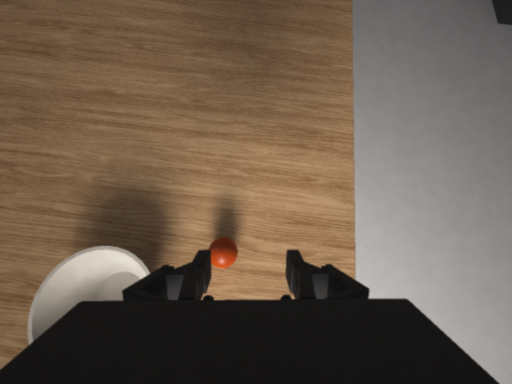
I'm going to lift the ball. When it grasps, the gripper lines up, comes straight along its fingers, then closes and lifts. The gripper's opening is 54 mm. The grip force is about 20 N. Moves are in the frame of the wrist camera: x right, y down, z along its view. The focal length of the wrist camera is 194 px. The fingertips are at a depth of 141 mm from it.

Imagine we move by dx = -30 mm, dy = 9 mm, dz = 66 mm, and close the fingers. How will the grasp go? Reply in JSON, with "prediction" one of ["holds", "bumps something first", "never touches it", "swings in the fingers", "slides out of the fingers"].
{"prediction": "holds"}

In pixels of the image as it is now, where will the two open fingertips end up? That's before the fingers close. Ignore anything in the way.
(197, 249) and (248, 249)

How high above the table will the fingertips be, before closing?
19 mm

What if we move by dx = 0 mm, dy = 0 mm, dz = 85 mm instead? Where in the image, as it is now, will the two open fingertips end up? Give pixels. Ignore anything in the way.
(228, 236) and (274, 236)

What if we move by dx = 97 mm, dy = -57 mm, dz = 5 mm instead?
(343, 185) and (413, 185)
